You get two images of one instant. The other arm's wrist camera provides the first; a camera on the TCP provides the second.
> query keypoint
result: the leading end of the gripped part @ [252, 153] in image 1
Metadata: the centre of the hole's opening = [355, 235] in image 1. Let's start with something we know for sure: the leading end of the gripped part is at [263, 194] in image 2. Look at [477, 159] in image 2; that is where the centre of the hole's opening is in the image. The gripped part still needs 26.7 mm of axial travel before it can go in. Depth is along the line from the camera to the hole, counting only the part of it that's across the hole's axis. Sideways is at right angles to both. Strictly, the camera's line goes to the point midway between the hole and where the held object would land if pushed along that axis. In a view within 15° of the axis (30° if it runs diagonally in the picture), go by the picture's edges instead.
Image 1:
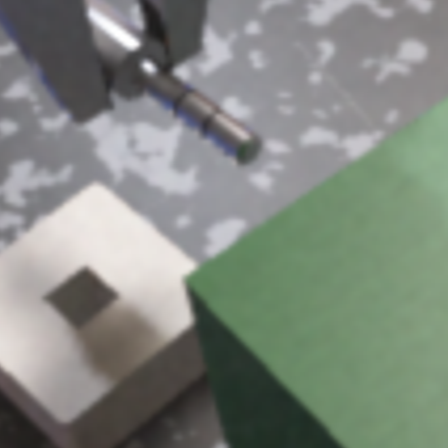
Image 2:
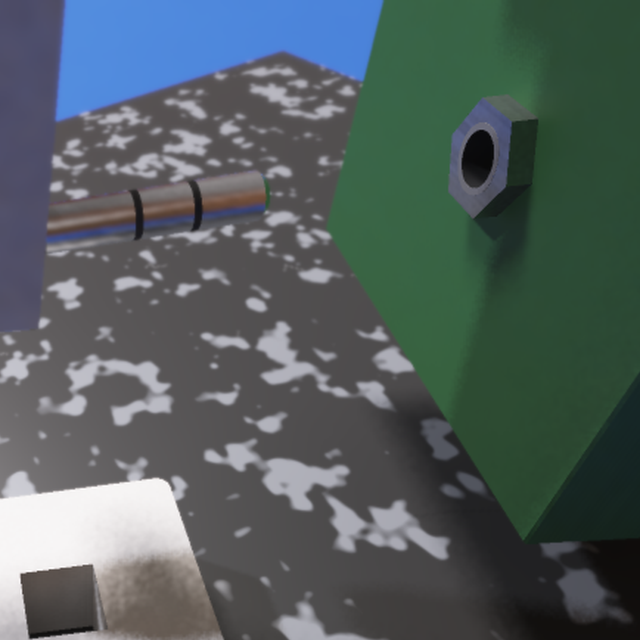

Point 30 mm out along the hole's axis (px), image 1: [247, 135]
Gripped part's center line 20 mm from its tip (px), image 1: [176, 97]
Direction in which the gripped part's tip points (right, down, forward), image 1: [0.72, 0.56, -0.42]
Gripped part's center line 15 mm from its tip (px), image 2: [148, 212]
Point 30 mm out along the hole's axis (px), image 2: [235, 185]
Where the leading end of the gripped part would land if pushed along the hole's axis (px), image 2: [480, 171]
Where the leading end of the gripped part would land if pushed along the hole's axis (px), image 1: [348, 243]

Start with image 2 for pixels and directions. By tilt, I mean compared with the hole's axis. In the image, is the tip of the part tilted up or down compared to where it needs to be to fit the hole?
up

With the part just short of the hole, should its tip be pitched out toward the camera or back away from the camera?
Out toward the camera

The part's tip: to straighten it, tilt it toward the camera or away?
Toward, by 5°.

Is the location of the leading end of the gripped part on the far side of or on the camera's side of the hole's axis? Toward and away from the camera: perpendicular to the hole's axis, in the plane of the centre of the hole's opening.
Camera's side

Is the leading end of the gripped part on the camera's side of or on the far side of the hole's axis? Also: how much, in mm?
1.0 mm to the camera's side

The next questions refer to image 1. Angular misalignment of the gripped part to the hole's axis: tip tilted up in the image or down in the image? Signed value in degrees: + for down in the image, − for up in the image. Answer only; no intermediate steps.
-5

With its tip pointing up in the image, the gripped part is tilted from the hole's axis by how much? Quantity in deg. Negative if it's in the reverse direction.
5
